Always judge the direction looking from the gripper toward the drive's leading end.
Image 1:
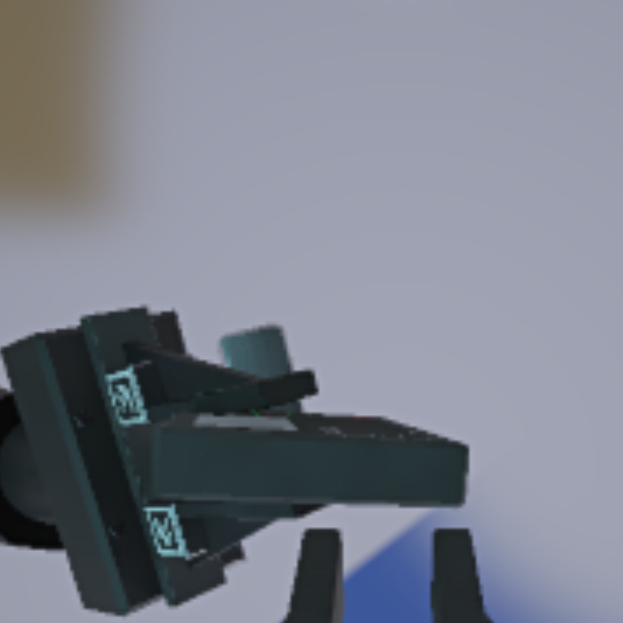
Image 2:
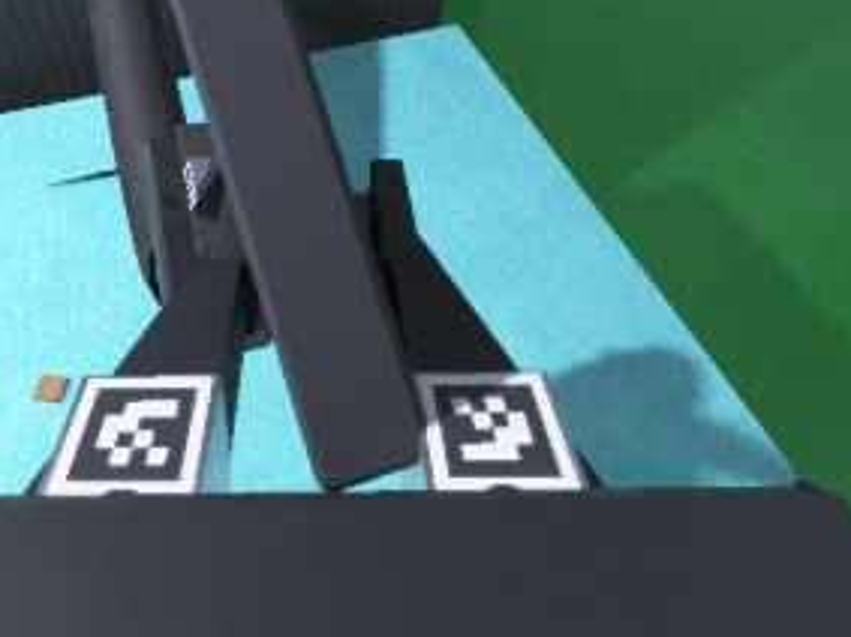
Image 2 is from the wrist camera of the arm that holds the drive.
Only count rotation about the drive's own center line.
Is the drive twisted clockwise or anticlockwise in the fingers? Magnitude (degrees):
Anticlockwise, 18°
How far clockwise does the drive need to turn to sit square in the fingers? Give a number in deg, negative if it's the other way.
18
